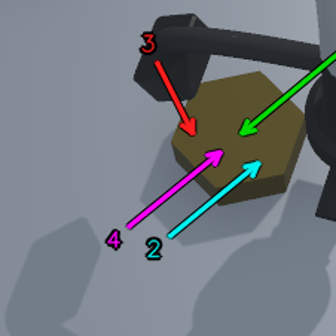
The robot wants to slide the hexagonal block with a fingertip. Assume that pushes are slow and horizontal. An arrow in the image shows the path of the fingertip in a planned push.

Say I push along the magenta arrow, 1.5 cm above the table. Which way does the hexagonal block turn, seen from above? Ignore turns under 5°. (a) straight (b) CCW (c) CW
a
